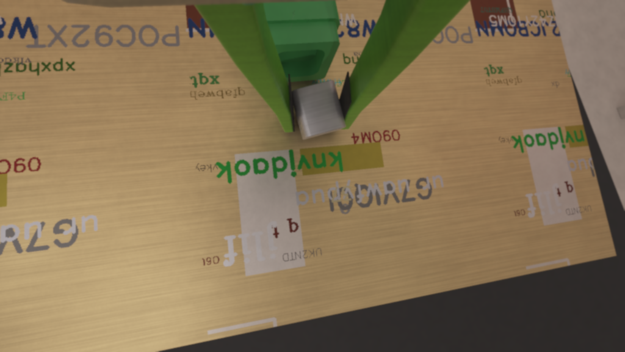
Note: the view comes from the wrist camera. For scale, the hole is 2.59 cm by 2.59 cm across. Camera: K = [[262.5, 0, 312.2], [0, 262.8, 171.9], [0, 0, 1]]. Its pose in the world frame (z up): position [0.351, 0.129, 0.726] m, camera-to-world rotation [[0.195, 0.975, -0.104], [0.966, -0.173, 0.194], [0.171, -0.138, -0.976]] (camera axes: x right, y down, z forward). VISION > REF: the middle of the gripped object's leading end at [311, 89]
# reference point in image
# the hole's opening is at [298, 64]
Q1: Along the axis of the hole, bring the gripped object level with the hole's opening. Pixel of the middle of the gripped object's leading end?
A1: [307, 64]
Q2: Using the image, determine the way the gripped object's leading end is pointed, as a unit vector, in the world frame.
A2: [-0.98, -0.11, 0.18]
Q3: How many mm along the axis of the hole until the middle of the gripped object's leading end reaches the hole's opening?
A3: 14.3 mm
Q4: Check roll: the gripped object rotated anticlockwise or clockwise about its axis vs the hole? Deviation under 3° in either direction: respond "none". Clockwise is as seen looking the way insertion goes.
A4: Anticlockwise
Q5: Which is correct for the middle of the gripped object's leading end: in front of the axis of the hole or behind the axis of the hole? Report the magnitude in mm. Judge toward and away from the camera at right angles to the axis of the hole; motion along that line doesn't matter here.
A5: 1.4 mm behind
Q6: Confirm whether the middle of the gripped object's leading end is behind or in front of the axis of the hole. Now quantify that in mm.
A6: 1.4 mm behind
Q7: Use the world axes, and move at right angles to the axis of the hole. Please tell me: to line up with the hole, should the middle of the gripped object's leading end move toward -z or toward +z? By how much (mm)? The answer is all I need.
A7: 0.3 mm +z
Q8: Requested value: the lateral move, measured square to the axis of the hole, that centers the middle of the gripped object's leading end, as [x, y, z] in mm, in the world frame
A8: [-0.1, -4.8, 0.3]
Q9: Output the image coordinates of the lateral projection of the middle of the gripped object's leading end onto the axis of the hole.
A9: [302, 90]
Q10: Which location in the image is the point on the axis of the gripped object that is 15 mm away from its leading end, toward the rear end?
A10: [319, 117]
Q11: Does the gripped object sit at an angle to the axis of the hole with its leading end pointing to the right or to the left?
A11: Left
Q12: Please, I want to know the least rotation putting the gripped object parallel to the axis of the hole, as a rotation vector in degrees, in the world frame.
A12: [0, -11, -8]
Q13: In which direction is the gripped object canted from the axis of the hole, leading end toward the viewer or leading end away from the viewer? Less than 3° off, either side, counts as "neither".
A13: Toward
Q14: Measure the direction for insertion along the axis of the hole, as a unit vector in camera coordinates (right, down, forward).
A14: [-0.17, -0.98, 0.11]
